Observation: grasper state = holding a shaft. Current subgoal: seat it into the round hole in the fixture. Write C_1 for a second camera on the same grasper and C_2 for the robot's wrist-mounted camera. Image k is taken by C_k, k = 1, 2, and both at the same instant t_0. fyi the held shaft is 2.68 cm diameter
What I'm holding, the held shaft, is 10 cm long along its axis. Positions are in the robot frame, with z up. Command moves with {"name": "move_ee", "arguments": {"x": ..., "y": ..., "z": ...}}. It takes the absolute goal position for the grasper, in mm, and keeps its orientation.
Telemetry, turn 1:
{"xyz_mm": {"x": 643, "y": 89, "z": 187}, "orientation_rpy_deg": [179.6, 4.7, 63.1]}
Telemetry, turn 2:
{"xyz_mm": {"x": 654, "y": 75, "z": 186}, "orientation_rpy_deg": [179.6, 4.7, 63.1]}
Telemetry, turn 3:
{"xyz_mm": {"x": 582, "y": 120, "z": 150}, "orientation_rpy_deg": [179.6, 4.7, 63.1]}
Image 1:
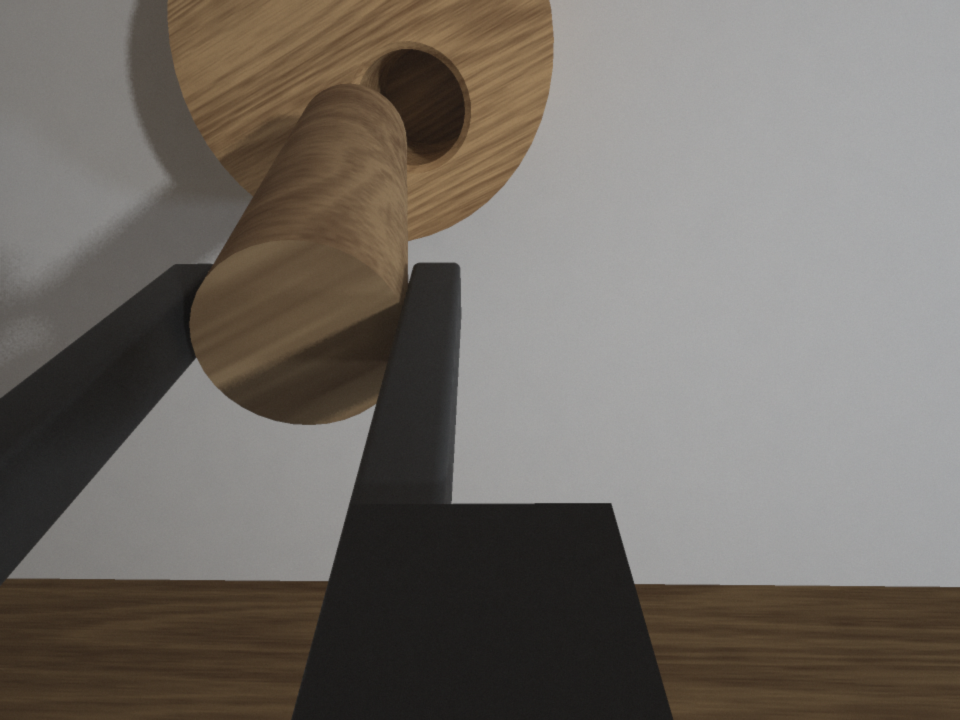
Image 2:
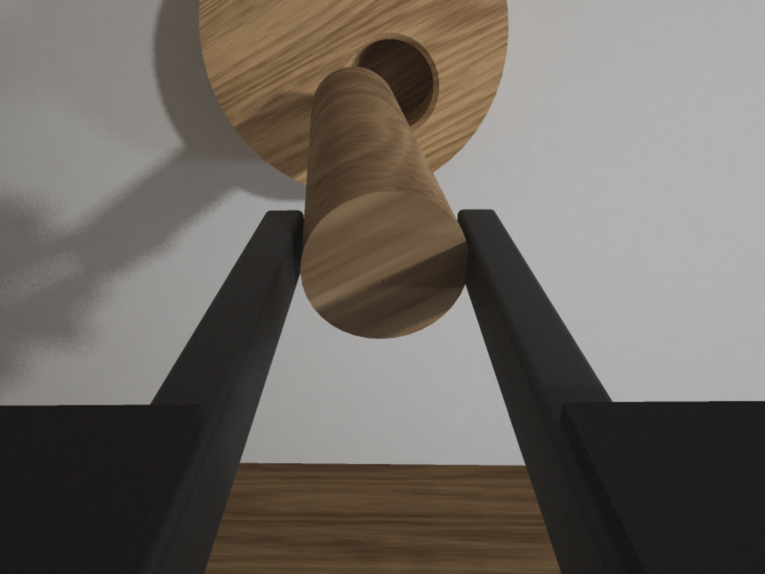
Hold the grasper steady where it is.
{"name": "move_ee", "arguments": {"x": 582, "y": 120, "z": 150}}
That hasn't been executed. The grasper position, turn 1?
{"x": 643, "y": 89, "z": 187}
